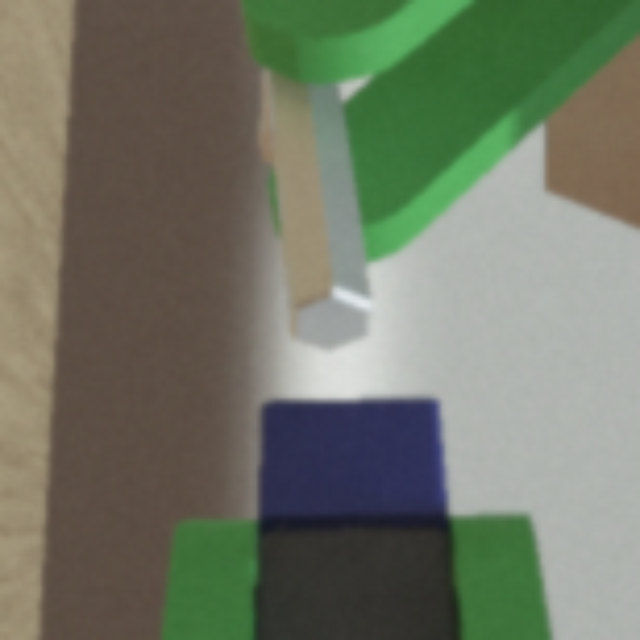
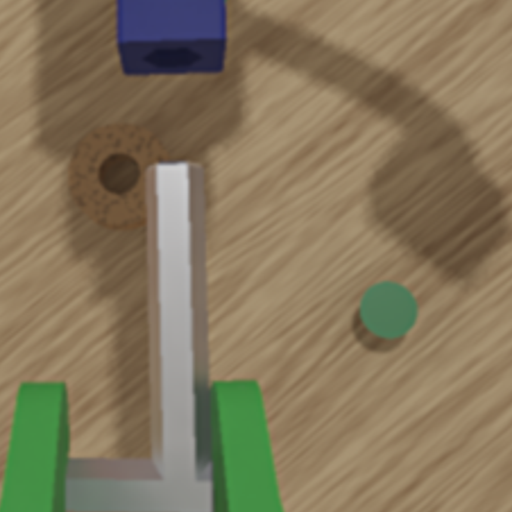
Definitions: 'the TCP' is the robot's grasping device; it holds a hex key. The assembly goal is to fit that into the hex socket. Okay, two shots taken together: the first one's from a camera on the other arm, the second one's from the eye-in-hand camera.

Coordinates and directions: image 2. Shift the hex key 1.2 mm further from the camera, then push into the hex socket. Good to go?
No. That move goes the wrong way. Tilt the hex key's tail end 4.4° nearer to the camera, pivoting on its tip. Twist it 4.8° clockwise, as seen from its tail end. Shift the hex key 1.2 mm nearer to the camera. Then slide it straight in.
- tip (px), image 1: (331, 324)
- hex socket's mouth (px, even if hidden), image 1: (351, 461)
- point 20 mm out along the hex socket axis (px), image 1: (346, 258)
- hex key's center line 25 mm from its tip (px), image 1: (306, 117)
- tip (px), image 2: (174, 165)
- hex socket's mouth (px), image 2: (172, 58)
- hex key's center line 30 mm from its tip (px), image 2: (180, 427)
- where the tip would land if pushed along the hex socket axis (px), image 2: (172, 61)
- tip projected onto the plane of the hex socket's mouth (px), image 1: (333, 462)
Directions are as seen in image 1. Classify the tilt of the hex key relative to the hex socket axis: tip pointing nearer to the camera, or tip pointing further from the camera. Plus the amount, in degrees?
further, 0.1°
